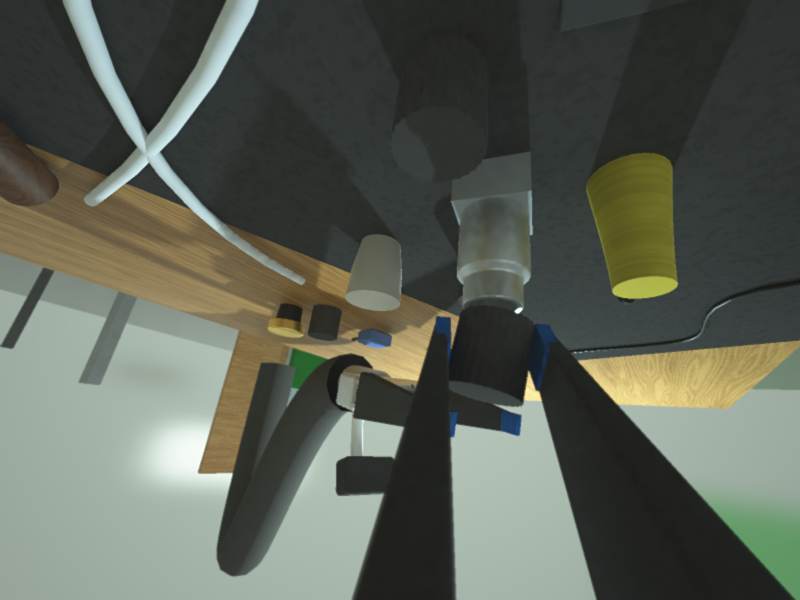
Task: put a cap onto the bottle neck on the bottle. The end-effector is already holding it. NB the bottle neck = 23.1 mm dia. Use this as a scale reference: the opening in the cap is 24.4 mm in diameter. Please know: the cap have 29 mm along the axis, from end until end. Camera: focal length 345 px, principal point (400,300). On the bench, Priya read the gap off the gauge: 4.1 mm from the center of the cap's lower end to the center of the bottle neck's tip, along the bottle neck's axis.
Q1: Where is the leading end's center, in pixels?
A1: (496,321)

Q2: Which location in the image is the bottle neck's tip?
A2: (492,307)

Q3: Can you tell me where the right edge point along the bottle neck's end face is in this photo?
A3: (522,308)

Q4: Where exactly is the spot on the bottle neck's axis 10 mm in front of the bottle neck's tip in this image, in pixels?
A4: (491,332)

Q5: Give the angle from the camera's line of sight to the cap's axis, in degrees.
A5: 68°

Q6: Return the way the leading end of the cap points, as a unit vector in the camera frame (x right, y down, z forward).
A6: [0.29, -0.88, 0.37]

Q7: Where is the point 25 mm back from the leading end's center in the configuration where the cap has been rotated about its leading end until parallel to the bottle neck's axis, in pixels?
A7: (495,385)

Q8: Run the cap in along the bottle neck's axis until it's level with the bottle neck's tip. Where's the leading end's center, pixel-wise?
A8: (496,312)

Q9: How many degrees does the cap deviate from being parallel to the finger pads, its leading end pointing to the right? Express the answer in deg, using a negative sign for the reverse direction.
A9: +11

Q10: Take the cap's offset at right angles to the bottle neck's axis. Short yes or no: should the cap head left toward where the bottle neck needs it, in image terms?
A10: Yes

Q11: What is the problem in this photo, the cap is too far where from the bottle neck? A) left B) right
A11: B

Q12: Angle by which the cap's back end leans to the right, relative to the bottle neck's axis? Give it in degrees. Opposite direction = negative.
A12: -10

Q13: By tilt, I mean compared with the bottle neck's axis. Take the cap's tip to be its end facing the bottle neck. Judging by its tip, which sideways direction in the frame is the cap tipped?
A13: Right

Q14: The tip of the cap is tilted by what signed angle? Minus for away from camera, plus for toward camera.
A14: -4°

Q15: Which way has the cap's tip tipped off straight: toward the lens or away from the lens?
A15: Away from the lens, by 4°.

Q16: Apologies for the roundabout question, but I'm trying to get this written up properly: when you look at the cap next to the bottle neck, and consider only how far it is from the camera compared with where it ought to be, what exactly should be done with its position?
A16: Move it closer to the camera

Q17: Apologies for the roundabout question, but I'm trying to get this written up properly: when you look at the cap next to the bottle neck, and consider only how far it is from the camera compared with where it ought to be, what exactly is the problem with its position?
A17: It's too far from the camera
